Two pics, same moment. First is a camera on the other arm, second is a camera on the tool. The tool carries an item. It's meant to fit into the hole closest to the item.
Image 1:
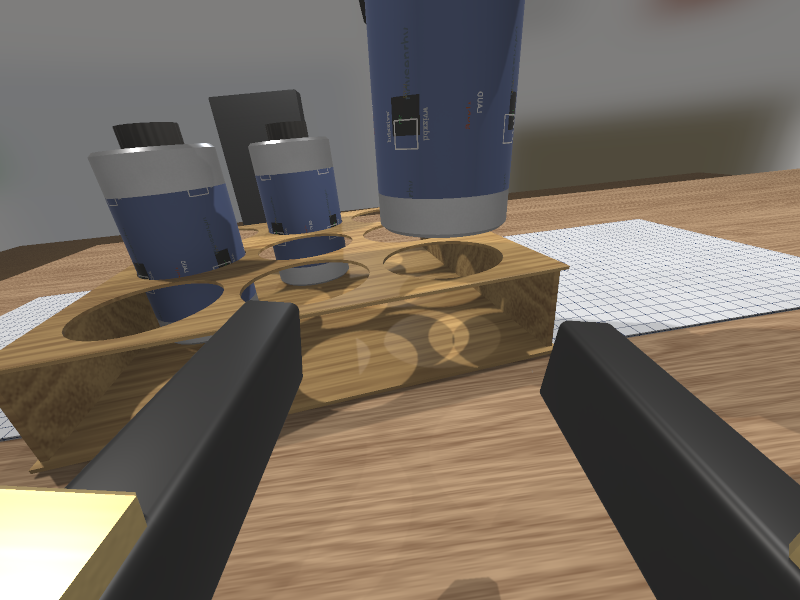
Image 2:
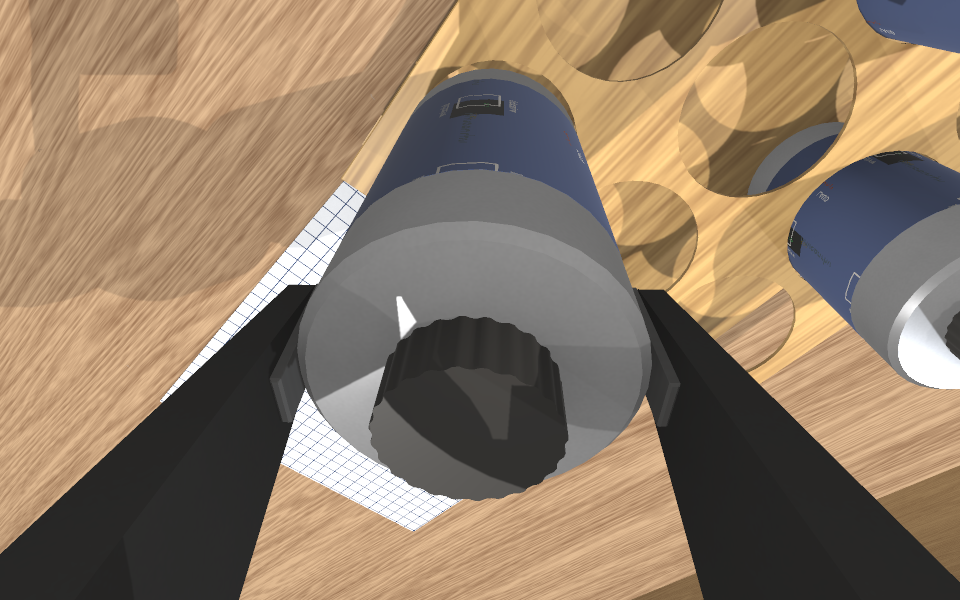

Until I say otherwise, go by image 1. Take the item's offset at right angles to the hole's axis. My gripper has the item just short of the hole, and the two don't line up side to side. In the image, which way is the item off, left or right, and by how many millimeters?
Right, 0.8 mm

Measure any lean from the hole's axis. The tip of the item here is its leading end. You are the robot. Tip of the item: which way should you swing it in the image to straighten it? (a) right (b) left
a

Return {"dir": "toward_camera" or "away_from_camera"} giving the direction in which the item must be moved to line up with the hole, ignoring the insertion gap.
{"dir": "away_from_camera"}

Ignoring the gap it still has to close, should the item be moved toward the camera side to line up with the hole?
No

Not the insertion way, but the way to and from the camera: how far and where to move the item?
2.6 mm farther from the camera
